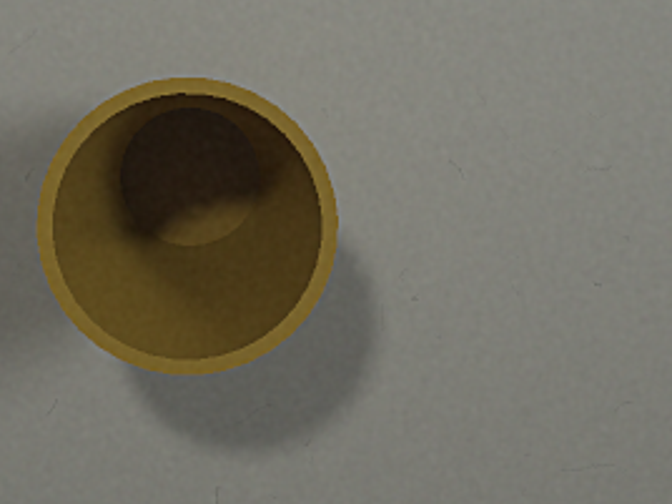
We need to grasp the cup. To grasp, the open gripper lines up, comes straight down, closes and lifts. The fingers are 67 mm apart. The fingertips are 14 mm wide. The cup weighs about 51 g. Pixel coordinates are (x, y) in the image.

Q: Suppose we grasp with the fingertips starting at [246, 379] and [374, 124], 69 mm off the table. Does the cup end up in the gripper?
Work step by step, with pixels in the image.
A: Way in: clear.
The fingers overlap it by 17 mm from their tips.
They meet a corner or a slope.
That's too steep for friction to hold.
Answer: No.
